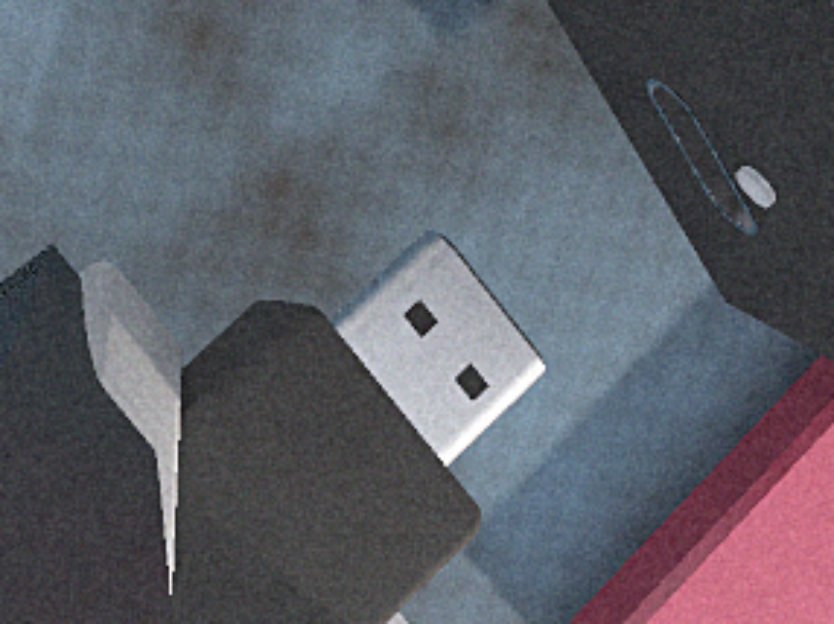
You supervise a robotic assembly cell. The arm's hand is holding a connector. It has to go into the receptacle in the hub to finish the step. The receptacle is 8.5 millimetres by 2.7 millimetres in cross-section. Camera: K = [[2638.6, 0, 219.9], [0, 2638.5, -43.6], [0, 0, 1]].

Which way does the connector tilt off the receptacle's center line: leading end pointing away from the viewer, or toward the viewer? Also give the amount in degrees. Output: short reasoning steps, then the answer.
If it were straight, the connector would be seen about 78° from end-on
It's seen about 74° from end-on
Its tail end leans 78 - 74 = 4° toward the viewer, so its leading end points away from the viewer
Answer: away, 4°
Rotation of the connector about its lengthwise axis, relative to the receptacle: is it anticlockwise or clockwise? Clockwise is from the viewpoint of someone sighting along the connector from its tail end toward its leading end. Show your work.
Across its leading end, its midline runs from (432, 227) to (544, 368)
Matched to the receptacle, that would run from (445, 231) to (529, 363)
So it's rolled about 18° anticlockwise
Answer: anticlockwise
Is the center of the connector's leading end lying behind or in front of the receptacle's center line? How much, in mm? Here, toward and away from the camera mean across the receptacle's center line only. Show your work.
Leading end at (488, 298), receptacle at (702, 156)
Gap along the axis ≈ 11.1 mm
Pushed straight in, it lands at (669, 139)
Its miss has a component of 13.2 px away from the viewer
Scale that way ≈ 6.71 px/mm
Offset = 13.2 / 6.71 = 2.0 mm
Answer: behind, 2.0 mm
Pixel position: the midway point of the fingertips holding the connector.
(205, 517)
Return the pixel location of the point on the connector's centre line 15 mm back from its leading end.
(241, 531)
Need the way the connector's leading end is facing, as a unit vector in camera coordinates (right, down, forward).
[0.73, -0.63, 0.28]
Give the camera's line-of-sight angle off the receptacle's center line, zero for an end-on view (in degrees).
72°
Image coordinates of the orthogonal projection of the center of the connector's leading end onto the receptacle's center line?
(518, 318)
